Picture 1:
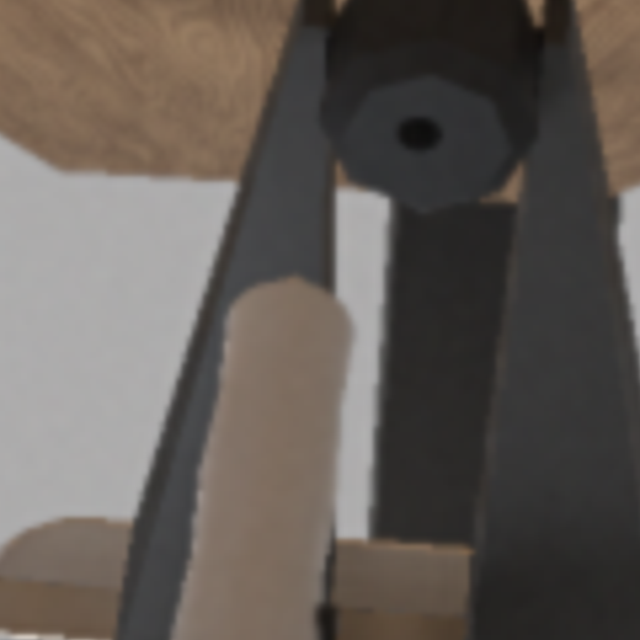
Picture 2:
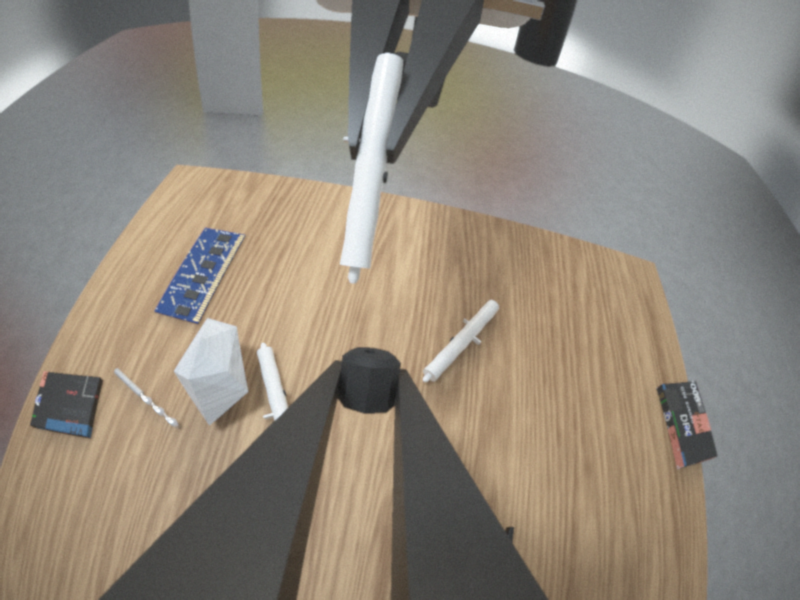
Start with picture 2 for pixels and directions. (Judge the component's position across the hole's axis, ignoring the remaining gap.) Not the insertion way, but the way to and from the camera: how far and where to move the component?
1 mm closer to the camera
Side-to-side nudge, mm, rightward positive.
9 mm
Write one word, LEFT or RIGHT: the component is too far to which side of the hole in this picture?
LEFT
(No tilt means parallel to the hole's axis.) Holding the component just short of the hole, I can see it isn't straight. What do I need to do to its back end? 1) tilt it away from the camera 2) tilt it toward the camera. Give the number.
2
